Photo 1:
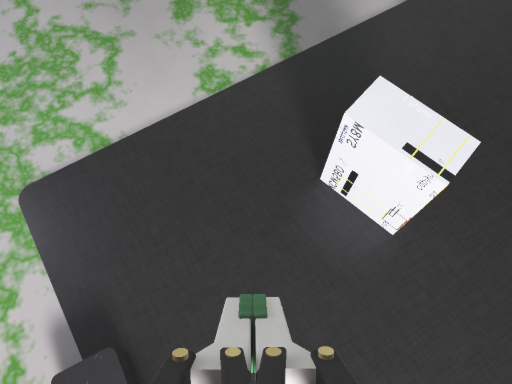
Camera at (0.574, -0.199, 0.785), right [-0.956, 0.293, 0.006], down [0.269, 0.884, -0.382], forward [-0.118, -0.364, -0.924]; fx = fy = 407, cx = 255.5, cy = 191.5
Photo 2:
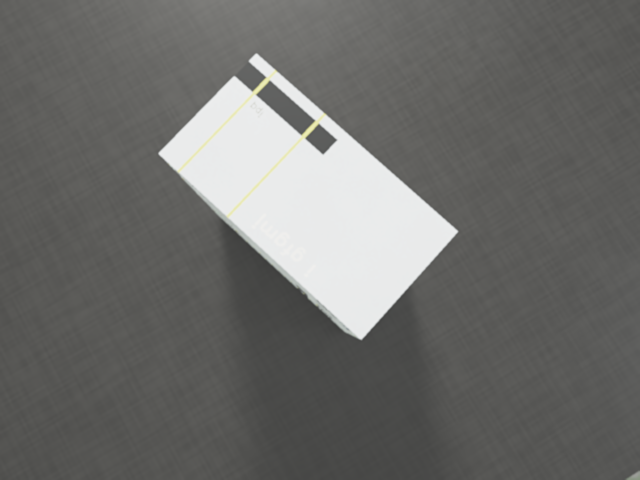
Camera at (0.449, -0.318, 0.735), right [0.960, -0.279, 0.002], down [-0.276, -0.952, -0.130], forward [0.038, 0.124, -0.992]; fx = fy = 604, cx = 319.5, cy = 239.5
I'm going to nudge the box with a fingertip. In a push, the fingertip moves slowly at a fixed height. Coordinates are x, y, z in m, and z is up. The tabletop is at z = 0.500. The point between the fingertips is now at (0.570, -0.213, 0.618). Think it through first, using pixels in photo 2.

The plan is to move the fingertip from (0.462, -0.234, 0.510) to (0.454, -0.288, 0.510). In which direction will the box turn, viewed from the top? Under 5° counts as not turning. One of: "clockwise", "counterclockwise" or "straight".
Center of mass: (309, 221)
Path: (289, 98) to (308, 237)
Looking along the push, its line passes 0.001 m right of the center of mass.
The fingertip meets that side 50° from head-on, so it slides along it, and the force ends up right of the center of mass.
That turns it counterclockwise.
Answer: counterclockwise
